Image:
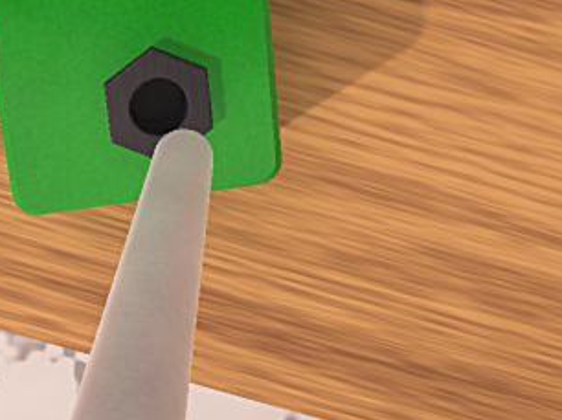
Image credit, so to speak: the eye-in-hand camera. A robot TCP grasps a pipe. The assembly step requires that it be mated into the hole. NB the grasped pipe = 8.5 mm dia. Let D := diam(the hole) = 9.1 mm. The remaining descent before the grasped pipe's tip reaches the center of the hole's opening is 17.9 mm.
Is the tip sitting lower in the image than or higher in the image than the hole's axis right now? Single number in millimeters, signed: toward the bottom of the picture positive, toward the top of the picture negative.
4
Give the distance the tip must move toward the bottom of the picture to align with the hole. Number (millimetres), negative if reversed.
-4
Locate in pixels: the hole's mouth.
(159, 107)
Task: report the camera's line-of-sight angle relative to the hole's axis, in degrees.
13
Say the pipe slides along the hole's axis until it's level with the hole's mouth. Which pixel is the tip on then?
(174, 129)
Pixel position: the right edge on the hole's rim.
(188, 107)
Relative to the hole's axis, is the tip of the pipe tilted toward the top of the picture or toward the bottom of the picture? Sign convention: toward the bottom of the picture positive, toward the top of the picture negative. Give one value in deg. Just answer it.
1
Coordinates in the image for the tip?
(183, 158)
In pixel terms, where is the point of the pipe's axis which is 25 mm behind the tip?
(173, 204)
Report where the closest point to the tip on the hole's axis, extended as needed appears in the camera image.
(167, 134)
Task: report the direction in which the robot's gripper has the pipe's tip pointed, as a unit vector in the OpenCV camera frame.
[0.20, -0.33, 0.92]
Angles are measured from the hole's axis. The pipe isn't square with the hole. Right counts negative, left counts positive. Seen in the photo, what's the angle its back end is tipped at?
7°
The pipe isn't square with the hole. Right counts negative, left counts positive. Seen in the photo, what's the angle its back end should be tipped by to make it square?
-7°
